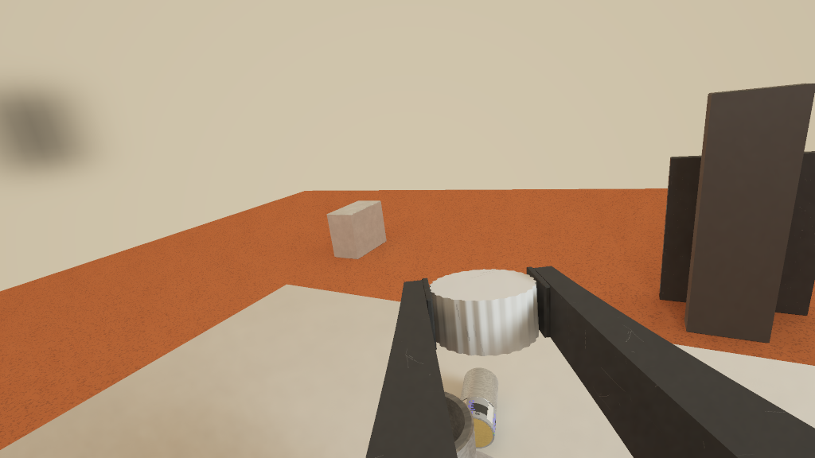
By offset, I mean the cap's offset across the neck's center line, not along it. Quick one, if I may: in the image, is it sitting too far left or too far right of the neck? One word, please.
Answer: right
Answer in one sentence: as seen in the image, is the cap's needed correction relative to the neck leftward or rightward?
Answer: Its needed correction is leftward.
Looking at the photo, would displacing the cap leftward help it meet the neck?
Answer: Yes
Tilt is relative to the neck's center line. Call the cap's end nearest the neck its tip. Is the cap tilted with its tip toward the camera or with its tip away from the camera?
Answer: It's tilted 9° with its tip toward the camera.
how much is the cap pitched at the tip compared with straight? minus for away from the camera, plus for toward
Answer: +9°
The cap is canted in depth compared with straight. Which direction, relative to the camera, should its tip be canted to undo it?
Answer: Away from the camera
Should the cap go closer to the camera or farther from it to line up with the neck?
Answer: Closer
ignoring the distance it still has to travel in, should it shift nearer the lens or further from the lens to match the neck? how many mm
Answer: nearer the lens, 23 mm
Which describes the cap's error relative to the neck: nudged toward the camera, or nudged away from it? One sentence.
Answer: It's nudged away from the camera.
